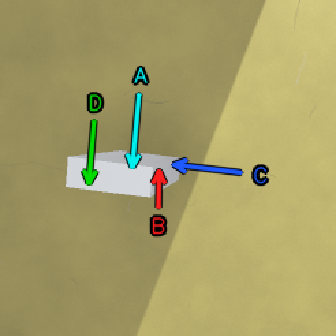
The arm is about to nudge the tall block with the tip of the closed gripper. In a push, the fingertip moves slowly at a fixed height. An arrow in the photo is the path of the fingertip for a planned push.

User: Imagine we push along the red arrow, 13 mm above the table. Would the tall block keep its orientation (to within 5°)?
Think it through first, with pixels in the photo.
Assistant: The push goes from (158, 206) to (159, 171).
In the photo, it goes mostly up.
The center of mass is at (132, 170). Projected to the push's height, it's at (144, 166).
The push's line passes right of the center of mass.
Pushing up, right of the center of mass, turns it counterclockwise.
Answer: No.
